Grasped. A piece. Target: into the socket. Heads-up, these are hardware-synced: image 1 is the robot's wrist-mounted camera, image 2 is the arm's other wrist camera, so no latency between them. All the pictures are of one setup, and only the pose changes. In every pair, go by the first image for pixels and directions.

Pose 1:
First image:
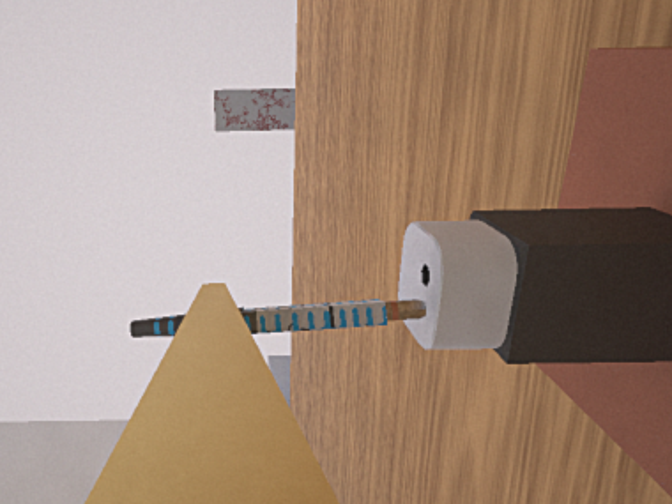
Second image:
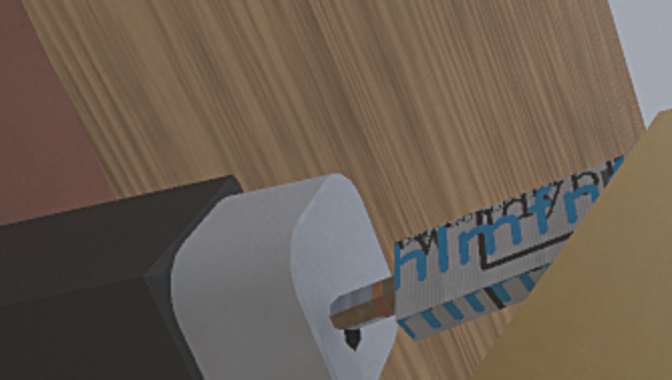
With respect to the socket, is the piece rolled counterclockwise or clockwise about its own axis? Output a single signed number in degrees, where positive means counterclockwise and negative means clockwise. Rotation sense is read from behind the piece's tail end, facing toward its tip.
+23

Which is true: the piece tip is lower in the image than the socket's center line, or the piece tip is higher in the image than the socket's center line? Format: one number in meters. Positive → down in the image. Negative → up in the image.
+0.0069

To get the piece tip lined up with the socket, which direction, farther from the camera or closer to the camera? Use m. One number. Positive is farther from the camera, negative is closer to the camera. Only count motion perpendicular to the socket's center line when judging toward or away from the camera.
+0.0025
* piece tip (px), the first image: [424, 308]
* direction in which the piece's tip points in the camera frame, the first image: [0.98, -0.09, -0.16]
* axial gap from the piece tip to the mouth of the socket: 0.0015 m

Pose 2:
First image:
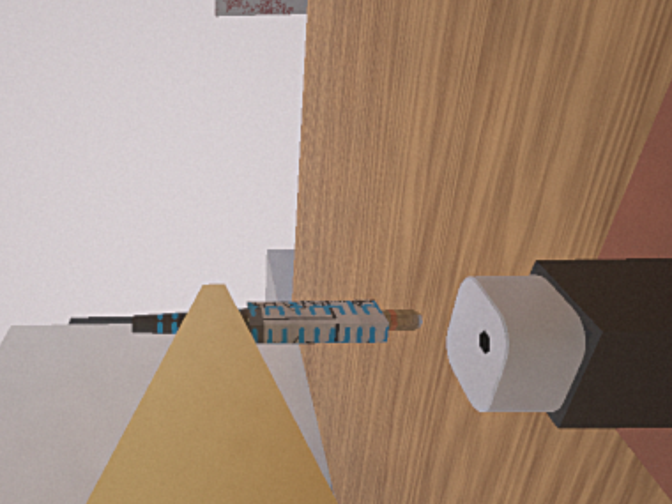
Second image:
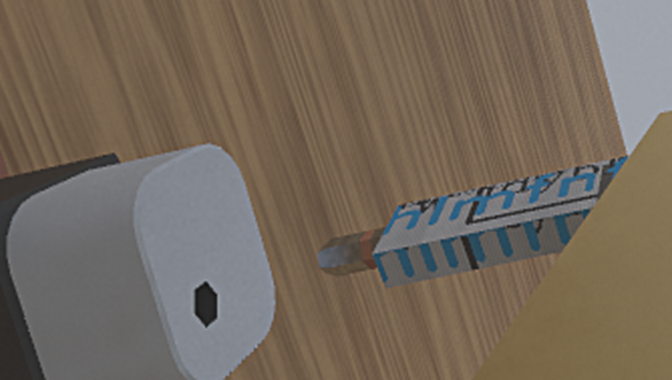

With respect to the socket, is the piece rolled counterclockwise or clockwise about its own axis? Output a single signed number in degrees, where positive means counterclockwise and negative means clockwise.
+12

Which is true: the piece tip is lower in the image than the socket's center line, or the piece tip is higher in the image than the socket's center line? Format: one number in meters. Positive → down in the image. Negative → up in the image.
-0.0049

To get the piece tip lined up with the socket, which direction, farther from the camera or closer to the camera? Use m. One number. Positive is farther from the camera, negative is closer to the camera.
-0.0058
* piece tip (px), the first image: [419, 319]
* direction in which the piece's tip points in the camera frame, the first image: [1.00, -0.02, -0.02]
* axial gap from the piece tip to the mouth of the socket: 0.0107 m

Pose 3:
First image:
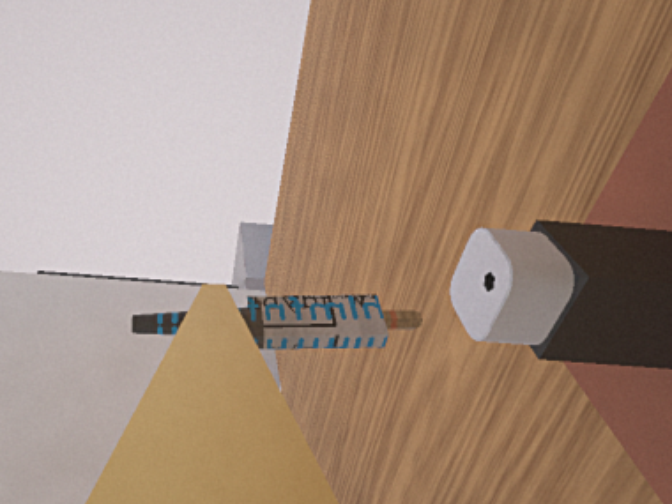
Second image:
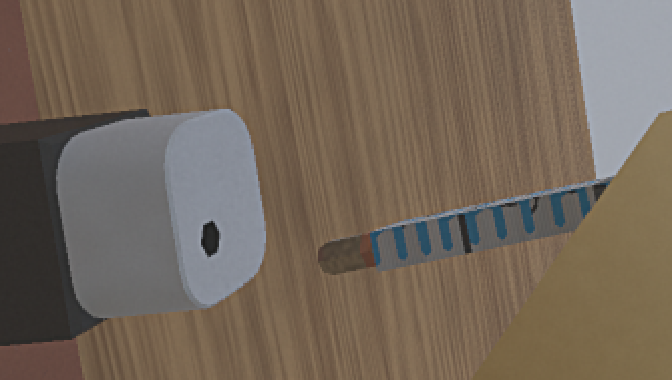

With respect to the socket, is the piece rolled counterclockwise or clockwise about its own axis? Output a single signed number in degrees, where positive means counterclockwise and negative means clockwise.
-9

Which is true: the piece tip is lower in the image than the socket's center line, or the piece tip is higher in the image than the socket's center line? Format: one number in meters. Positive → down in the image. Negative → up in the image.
+0.0099

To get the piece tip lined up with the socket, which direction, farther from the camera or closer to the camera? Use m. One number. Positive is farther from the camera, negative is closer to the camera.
+0.0125
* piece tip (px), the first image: [419, 319]
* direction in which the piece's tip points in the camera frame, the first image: [1.00, -0.02, -0.02]
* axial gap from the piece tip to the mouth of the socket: 0.0222 m
